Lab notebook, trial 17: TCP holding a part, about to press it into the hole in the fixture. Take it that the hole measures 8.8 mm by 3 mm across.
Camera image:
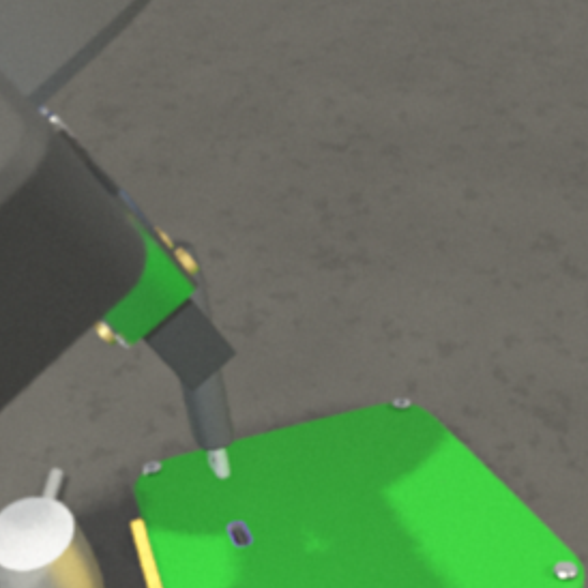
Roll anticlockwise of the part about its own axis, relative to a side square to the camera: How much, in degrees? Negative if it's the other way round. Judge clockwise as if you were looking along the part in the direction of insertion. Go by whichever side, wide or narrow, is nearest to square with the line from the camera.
12
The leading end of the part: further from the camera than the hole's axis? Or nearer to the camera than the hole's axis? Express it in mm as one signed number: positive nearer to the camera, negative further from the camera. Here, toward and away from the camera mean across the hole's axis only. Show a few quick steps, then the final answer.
Tip at (219, 469), hole at (239, 533)
Gap along the axis ≈ 12.0 mm
Pushed straight in, it lands at (229, 519)
Its miss has a component of 16.1 px further from the camera
Scale that way ≈ 2.59 px/mm
Offset = 16.1 / 2.59 = 6.2 mm
=> -6.2
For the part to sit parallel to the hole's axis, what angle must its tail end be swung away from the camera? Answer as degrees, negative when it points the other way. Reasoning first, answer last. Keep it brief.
Tip at (219, 469)
30 mm back along its center line: (191, 330)
If it were straight, that would be at (193, 332)
The difference has a component of 2.2 px further from the camera
At about 1.78 px/mm, that's 2.2 / 1.78 = 1.2 mm
Its tail end leans asin(1.2 / 30) = 2° that way, so its tip points nearer to the camera
=> -2
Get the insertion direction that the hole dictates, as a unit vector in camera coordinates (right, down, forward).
[0.13, 0.83, 0.55]
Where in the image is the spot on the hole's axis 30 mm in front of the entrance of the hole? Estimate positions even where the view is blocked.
(213, 401)
